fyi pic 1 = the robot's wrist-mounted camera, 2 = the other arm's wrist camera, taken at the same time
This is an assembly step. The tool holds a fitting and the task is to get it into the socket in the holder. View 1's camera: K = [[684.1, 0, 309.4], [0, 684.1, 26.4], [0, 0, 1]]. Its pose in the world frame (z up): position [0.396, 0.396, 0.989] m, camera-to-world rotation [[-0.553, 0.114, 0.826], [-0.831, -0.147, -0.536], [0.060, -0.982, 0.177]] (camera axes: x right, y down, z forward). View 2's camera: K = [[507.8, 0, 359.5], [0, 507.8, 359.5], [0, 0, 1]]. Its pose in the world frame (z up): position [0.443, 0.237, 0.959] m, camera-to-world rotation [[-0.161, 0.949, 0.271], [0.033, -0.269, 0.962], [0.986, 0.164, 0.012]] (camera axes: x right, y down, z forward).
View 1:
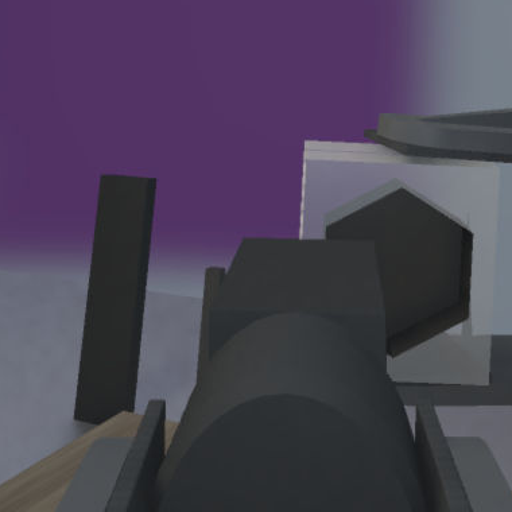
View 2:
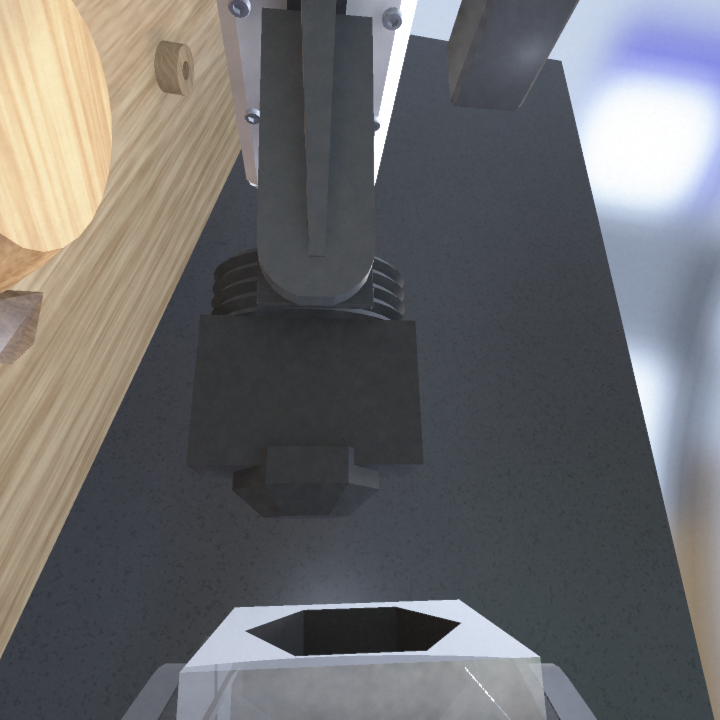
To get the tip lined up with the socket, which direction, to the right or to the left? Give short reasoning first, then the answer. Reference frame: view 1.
Tip at (309, 348), socket at (397, 272)
Gap along the axis ≈ 16.0 mm
Pushed straight in, it lands at (307, 310)
Its miss has a component of 96.0 px to the left
Scale that way ≈ 5.07 px/mm
Offset = 96.0 / 5.07 = 18.9 mm
Final answer: right

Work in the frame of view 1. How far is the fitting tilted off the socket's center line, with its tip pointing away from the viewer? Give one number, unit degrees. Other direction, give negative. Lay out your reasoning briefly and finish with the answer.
Tip at (309, 348)
30 mm back along its center line: (298, 454)
If it were straight, that would be at (313, 456)
The difference has a component of 5.5 px toward the viewer
At about 7.69 px/mm, that's 5.5 / 7.69 = 0.7 mm
Its rear end leans asin(0.7 / 30) = 1° that way, so its tip points away from the viewer
Final answer: 1

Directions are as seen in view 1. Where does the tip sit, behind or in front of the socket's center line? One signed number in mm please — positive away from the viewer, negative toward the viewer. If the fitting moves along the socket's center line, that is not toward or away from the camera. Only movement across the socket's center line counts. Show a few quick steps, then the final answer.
View 1: tip at (309, 348), socket at (397, 272)
View 2: tip at (306, 517), socket at (354, 626)
Let g be the gap along the axis, d the offset away from view 1's camera, and s the offset to the right in view 1
s ≈ -18.9 mm
In view 1 it looks 5.7 mm out along the axis: 0.36 g + 0.92 d + 0.17 s = 5.7
In view 2 it looks 19.2 mm out along the axis: 0.98 g - 0.07 d - 0.2 s = 19.2
Solving: g = 16.0 mm, d = 3.4 mm
Final answer: 3.4

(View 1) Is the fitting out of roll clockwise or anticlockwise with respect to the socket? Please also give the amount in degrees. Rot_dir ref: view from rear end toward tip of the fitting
anticlockwise, 2°

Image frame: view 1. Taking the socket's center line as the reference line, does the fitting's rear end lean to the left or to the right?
left

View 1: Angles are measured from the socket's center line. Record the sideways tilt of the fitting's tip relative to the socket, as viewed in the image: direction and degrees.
Right, 3°

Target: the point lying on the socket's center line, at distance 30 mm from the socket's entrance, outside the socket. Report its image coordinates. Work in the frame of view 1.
(426, 342)

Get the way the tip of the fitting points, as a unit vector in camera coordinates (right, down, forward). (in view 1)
[0.04, 0.01, 1.00]

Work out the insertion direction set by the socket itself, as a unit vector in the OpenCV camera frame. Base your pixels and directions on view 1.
[-0.02, 0.00, 1.00]

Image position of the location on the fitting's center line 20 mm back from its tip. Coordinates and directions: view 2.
(308, 417)

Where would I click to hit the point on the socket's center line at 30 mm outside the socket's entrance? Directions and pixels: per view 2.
(351, 433)

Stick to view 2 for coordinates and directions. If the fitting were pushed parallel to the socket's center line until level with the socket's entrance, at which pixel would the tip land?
(305, 606)

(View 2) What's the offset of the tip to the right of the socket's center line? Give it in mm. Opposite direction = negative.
-8.4

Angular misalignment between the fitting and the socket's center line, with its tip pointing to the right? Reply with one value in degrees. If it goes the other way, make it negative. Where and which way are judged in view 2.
0
